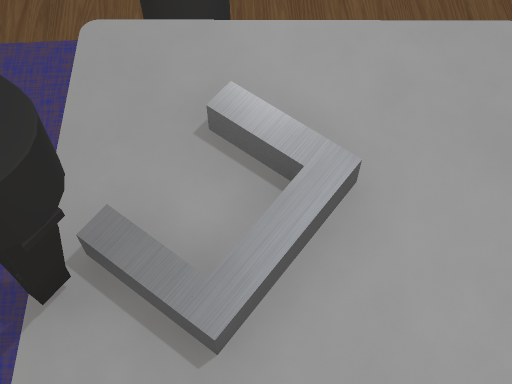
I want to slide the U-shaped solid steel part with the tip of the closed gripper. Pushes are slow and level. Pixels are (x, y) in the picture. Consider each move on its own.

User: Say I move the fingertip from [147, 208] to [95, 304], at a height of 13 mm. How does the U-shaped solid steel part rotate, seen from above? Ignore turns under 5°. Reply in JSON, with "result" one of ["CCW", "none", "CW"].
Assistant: {"result": "CCW"}

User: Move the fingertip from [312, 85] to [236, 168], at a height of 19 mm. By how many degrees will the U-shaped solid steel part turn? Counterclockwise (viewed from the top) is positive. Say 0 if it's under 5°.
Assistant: 8

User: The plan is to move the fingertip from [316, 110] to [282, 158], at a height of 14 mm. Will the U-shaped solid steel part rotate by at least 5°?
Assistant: No
